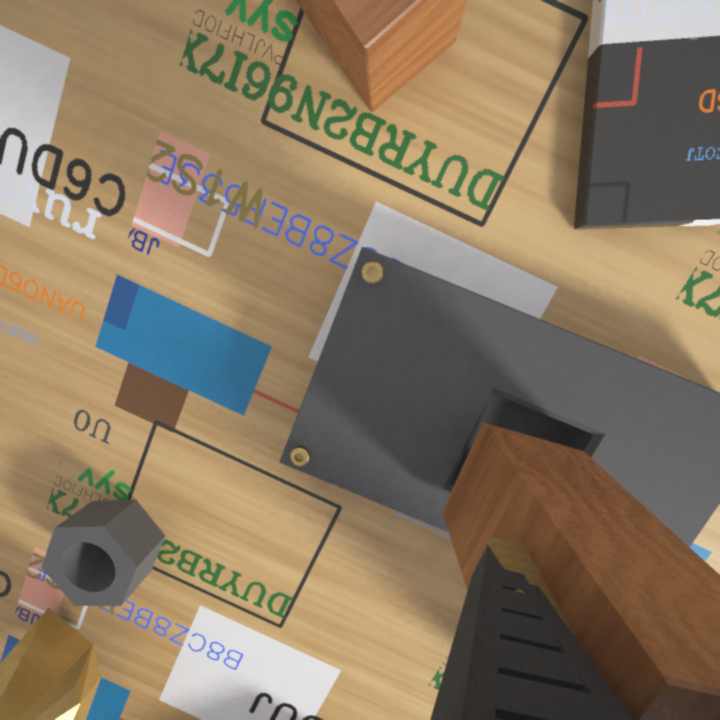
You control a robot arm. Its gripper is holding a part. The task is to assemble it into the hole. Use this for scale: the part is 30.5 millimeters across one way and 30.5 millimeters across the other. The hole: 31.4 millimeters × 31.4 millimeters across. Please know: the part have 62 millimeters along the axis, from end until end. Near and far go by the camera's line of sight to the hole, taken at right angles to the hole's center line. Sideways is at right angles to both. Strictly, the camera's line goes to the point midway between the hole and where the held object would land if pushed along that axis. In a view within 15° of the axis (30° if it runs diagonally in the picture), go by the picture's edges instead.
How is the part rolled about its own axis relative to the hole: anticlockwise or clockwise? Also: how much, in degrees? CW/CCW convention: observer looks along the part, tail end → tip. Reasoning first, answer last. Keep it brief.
Across its tip, its midline runs from (490, 521) to (532, 437)
Matched to the hole, that would run from (486, 520) to (536, 438)
So it's rolled about 4° anticlockwise
Answer: anticlockwise, 4°
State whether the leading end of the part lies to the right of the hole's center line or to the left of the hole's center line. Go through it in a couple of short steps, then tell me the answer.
Tip at (510, 481), hole at (521, 462)
Gap along the axis ≈ 4.6 mm
Pushed straight in, it lands at (505, 473)
Its miss has a component of 19.7 px to the left
Scale that way ≈ 3.42 px/mm
Offset = 19.7 / 3.42 = 5.8 mm
Answer: left
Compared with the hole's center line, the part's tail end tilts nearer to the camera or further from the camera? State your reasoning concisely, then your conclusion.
If it were straight, the part would be seen about 33° from end-on
It's seen about 41° from end-on
Its tail end leans 41 - 33 = 8° further from the camera, so its tip points nearer to the camera
Answer: further
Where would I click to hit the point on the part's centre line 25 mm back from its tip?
(555, 550)
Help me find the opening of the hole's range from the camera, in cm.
12.2 cm
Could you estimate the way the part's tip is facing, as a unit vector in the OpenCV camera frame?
[-0.01, -0.30, 0.95]
